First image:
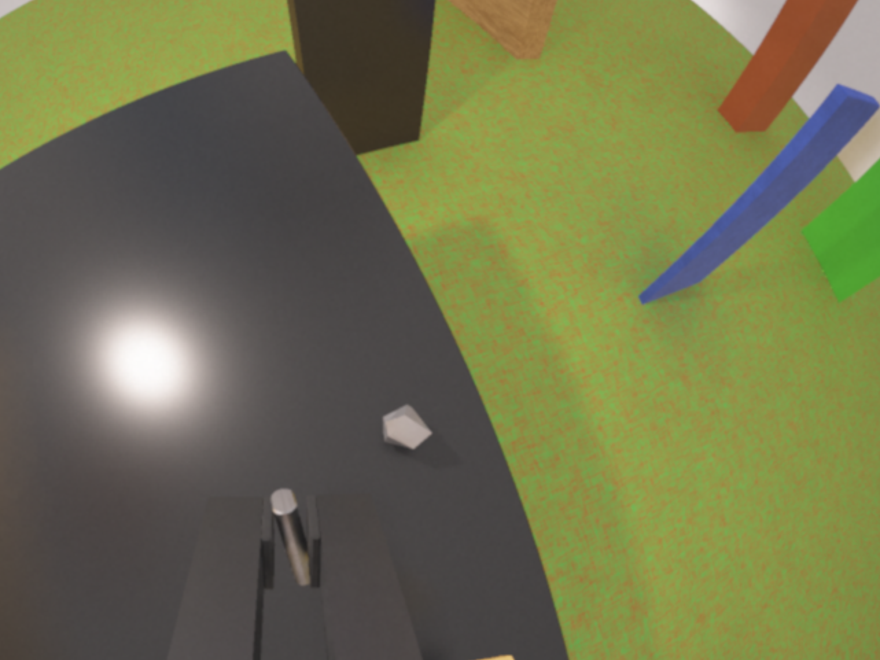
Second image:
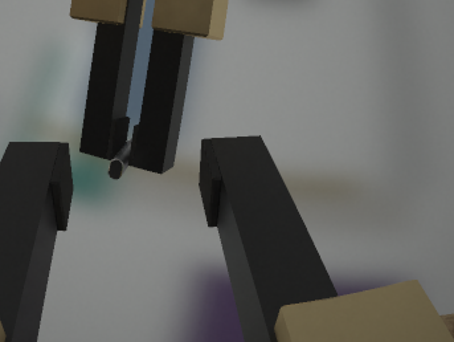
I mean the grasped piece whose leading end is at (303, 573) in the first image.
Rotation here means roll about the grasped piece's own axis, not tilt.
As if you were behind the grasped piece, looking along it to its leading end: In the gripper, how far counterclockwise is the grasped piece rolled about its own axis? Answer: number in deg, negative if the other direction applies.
9
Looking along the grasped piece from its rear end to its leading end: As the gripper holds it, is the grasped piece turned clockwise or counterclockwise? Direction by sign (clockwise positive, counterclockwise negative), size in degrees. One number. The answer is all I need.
-9
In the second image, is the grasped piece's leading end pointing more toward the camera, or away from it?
Toward
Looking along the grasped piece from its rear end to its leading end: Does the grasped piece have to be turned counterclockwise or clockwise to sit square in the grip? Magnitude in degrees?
Clockwise, 9°
